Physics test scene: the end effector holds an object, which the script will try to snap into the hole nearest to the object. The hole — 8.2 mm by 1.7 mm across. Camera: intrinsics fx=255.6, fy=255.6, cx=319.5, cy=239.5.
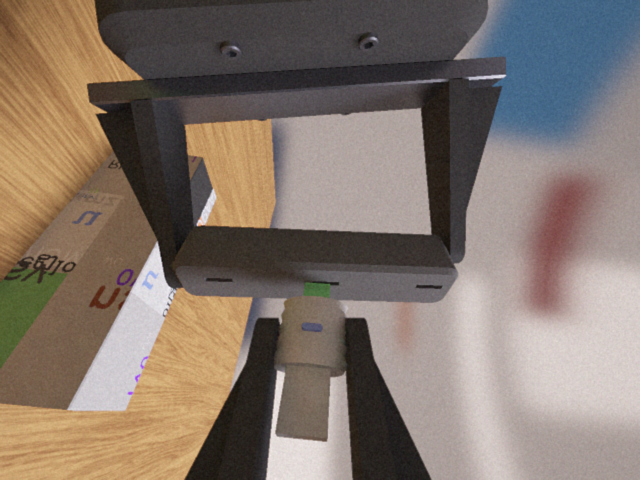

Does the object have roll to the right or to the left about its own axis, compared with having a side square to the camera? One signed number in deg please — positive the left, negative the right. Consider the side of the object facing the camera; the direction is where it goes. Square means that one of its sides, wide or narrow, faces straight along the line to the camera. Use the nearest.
3
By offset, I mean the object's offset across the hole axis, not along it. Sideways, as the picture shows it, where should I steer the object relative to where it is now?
Further right
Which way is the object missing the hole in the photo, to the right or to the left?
It's missing it to the left.
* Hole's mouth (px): (325, 283)
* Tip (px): (317, 284)
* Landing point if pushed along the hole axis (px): (317, 283)
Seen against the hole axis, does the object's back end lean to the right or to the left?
Left
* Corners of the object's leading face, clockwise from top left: (305, 282), (330, 284), (330, 286), (305, 284)
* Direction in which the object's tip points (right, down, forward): [0.08, -0.70, 0.71]
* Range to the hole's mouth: 7.9 cm
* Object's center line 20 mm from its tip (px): (310, 351)
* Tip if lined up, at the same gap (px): (325, 284)
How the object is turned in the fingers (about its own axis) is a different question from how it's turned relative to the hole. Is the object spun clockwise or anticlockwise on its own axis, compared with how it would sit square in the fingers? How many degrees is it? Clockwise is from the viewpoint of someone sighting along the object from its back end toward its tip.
0 degrees
